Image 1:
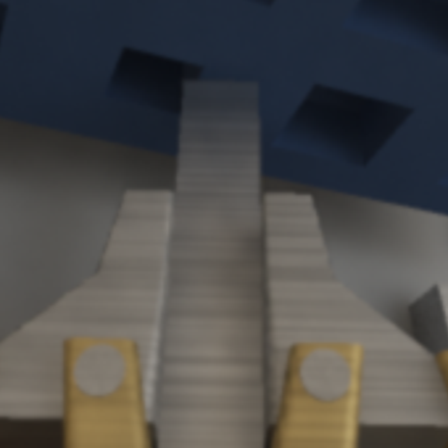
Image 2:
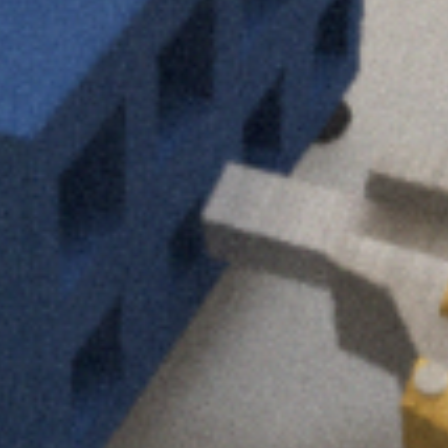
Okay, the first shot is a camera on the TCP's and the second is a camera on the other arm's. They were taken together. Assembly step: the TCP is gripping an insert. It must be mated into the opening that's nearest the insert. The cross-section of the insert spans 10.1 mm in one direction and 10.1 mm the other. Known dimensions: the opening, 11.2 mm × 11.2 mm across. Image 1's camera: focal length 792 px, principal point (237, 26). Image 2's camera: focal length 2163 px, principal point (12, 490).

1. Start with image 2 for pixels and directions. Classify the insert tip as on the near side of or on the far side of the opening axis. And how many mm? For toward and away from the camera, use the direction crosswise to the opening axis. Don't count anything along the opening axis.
Far side, 7.5 mm
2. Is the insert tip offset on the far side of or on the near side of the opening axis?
Far side
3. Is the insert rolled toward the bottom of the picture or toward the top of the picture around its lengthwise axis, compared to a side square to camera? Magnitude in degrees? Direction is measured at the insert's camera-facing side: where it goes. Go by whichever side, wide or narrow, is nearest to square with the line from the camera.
Unclear from this view: probably between 45.0° up and 17.0° up. A closer look or another angle would help.
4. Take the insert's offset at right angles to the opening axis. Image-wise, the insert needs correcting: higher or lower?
Lower
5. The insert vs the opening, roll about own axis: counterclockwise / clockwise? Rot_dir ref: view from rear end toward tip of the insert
Counterclockwise
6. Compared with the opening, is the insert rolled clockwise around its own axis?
No
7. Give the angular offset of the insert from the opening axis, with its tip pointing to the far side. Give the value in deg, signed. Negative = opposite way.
0.0
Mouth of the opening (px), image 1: (152, 81)
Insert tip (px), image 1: (220, 103)
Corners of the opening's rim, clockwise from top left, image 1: (123, 46), (204, 66), (179, 114), (103, 96)
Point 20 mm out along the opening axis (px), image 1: (139, 209)
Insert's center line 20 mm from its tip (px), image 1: (216, 232)
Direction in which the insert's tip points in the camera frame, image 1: [0.01, -0.72, 0.69]
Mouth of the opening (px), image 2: (184, 247)
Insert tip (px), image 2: (218, 210)
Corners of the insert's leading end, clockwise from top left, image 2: (228, 162), (235, 202), (209, 257), (201, 217)
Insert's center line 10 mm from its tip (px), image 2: (282, 227)
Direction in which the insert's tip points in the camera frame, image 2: [-0.89, -0.30, 0.36]
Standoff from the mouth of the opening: 1.0 mm
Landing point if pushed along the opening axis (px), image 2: (212, 208)
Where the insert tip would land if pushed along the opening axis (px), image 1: (220, 98)
